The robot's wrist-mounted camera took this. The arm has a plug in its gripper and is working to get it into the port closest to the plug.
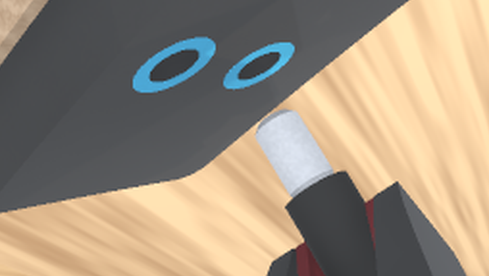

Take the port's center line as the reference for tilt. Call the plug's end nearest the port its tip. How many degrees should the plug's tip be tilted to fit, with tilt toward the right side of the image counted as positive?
2°
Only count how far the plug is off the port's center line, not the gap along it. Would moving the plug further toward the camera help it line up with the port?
No
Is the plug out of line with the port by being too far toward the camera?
Yes
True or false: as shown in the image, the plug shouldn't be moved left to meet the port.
True
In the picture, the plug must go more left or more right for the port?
More right
